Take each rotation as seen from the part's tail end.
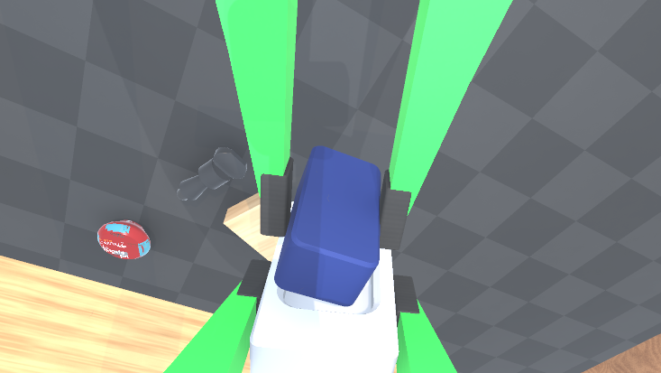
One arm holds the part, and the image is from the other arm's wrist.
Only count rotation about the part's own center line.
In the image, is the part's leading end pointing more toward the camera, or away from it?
Away
